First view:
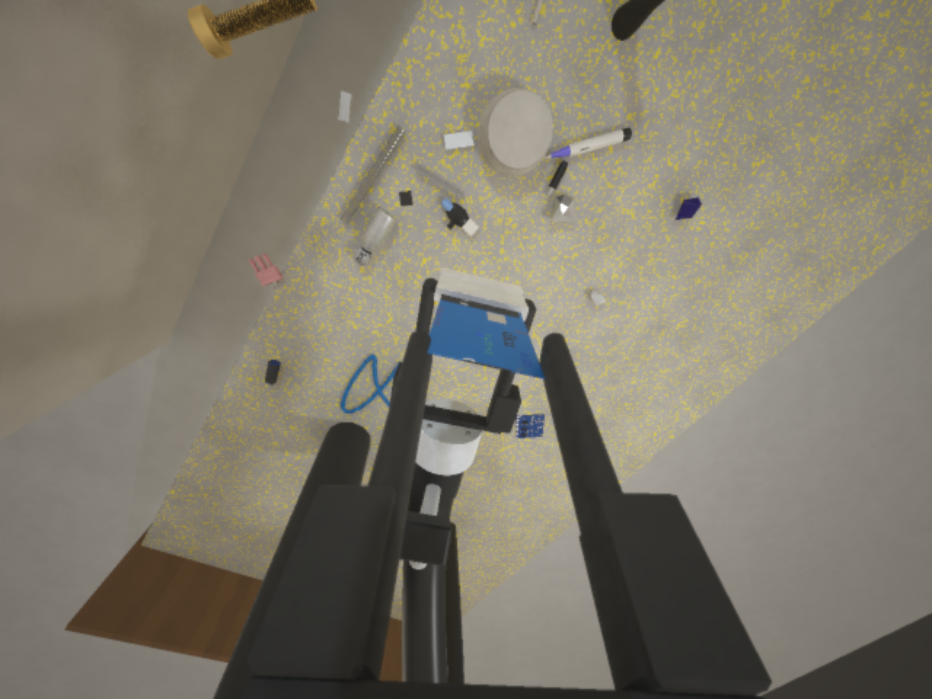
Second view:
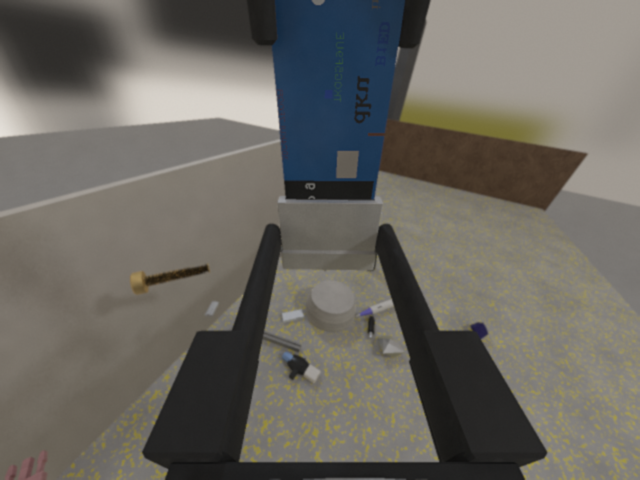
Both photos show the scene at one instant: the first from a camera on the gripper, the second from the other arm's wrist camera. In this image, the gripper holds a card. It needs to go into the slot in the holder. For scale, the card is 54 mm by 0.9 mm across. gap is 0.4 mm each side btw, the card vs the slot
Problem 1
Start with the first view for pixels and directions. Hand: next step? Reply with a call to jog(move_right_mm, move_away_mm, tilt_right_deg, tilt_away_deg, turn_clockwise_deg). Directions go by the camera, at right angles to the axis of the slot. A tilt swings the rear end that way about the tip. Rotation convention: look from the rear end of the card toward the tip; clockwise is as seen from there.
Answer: jog(0.0, 0.1, 0, 0, 0)
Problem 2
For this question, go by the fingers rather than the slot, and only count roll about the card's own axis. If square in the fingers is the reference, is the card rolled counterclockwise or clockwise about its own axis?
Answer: clockwise
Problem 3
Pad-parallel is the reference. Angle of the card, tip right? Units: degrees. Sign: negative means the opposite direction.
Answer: 0.0
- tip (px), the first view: x=481, y=304
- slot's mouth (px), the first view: x=481, y=304
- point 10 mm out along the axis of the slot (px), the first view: x=481, y=309
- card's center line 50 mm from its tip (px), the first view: x=483, y=333
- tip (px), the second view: x=329, y=199
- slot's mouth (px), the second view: x=329, y=199
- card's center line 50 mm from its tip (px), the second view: x=332, y=103
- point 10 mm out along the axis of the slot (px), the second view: x=330, y=183
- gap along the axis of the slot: 0 mm
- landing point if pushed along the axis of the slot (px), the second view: x=329, y=199
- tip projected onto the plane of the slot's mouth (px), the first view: x=481, y=304
